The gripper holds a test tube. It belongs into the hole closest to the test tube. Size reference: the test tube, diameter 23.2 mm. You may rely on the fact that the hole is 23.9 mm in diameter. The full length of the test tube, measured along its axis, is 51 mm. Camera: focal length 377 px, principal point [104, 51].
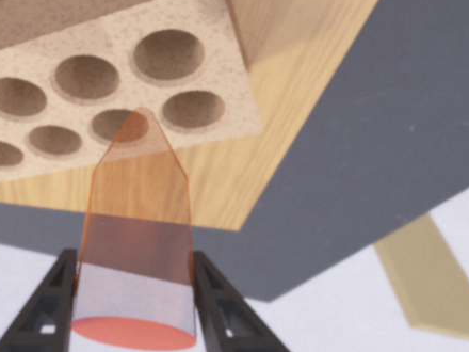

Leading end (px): [142, 113]
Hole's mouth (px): [169, 60]
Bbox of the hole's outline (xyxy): [133, 32, 205, 84]
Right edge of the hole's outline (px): [205, 58]
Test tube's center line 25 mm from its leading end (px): [138, 197]
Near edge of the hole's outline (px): [168, 32]
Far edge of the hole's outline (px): [169, 84]
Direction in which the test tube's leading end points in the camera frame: [0.11, -0.66, 0.74]
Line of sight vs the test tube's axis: 51.1 degrees
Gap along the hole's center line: 24.3 mm
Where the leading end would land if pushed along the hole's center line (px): [141, 54]
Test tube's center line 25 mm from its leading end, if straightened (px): [144, 198]
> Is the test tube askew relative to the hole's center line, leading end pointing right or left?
Right
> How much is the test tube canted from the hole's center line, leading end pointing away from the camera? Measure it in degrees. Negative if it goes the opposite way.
+1.3
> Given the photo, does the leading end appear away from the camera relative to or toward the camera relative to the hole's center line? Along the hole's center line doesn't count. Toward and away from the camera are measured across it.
Toward
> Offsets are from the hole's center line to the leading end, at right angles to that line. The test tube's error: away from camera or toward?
Toward the camera.
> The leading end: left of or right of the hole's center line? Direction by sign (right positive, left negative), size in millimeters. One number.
-8.9
